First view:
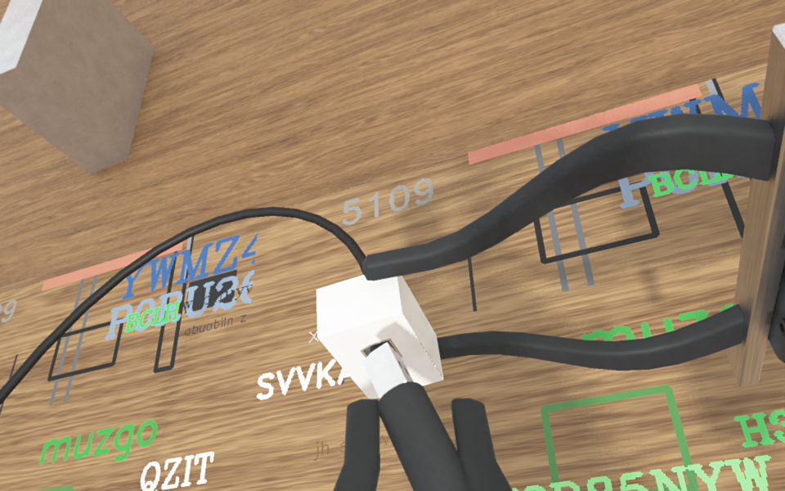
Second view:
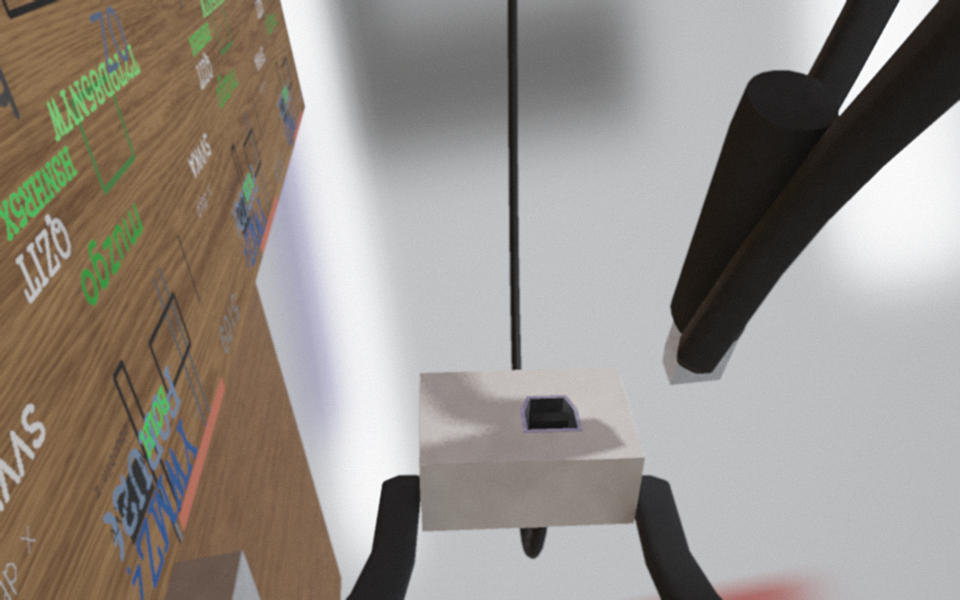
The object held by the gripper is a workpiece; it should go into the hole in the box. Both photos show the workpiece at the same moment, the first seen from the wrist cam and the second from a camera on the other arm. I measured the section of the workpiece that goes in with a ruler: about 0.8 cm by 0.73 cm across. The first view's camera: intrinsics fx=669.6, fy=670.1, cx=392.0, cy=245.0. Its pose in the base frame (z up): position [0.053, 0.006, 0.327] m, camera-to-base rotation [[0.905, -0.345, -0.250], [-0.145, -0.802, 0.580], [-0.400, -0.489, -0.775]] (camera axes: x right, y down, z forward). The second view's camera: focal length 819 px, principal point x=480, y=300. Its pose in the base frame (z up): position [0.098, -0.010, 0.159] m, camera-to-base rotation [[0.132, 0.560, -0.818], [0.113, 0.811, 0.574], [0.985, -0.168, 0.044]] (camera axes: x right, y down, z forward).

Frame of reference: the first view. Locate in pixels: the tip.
x=380, y=357
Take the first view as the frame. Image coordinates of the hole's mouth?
x=380, y=352
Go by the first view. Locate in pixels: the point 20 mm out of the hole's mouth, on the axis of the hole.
x=387, y=419
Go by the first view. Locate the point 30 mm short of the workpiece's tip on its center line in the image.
x=434, y=467
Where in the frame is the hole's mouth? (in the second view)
x=549, y=413
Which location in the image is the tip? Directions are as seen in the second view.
x=687, y=363
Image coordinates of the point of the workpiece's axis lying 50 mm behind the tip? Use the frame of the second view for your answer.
x=789, y=107
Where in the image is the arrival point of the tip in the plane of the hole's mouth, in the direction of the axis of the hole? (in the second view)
x=673, y=435
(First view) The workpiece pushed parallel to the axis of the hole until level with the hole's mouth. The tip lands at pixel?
x=375, y=305
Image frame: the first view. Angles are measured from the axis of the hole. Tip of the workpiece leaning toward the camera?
No
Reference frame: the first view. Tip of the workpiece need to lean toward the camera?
Yes
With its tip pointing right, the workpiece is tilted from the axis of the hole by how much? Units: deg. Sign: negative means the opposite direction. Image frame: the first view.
-16
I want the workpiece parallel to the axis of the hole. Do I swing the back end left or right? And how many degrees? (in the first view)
Left, 16°
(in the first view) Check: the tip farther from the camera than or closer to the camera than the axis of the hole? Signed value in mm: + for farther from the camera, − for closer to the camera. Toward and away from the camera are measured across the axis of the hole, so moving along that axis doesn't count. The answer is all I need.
-21.1
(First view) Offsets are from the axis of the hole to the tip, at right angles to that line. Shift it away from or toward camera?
Away
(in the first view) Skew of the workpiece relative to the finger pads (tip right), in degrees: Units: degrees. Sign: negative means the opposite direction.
-20
